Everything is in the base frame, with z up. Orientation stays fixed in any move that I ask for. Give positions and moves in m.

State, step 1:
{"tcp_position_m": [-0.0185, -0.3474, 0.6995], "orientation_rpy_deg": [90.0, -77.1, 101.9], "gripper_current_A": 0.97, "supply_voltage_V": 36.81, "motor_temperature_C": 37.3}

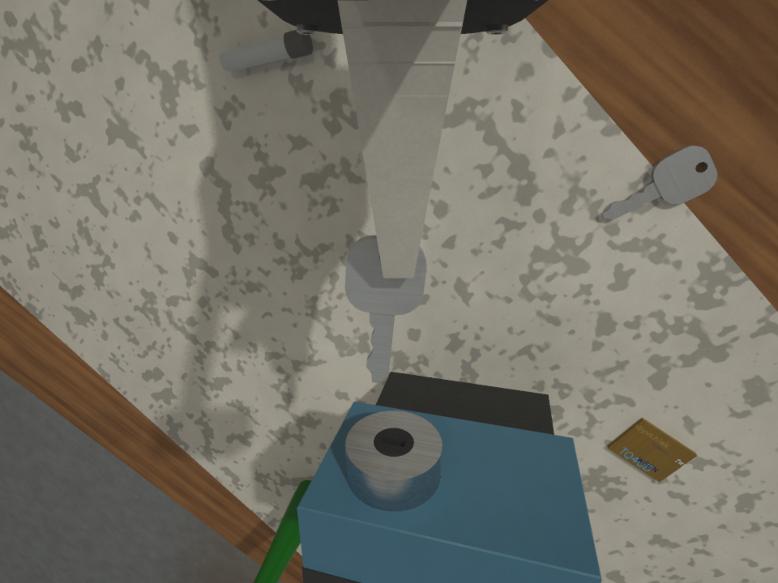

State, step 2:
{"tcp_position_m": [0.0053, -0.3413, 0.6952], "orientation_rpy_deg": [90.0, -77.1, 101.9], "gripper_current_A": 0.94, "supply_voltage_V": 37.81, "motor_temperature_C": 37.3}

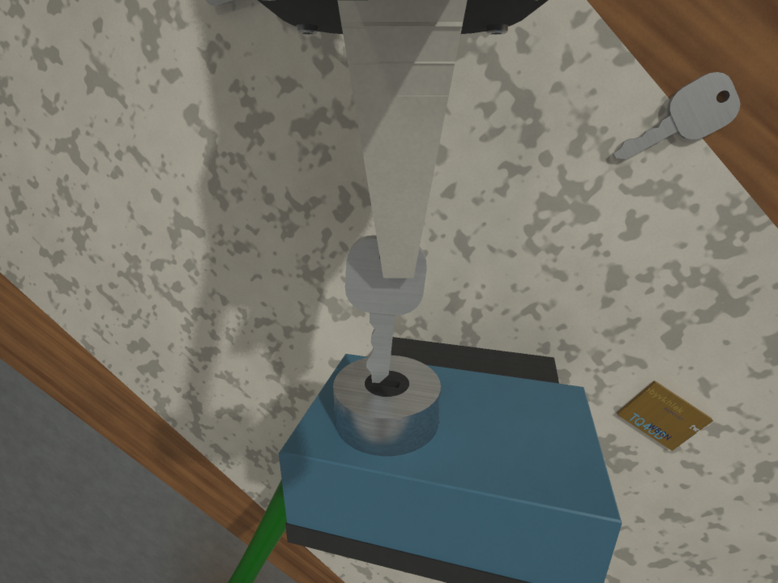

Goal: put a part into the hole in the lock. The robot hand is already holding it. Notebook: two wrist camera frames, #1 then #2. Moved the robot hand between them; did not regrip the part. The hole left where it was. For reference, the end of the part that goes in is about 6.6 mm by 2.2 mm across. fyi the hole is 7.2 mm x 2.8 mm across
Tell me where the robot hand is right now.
[0.0053, -0.3413, 0.6952]
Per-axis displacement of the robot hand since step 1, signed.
[0.0238, 0.0061, -0.0043]
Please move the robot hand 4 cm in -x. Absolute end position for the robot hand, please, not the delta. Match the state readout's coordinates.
[-0.0347, -0.3413, 0.6952]
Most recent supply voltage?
37.81 V
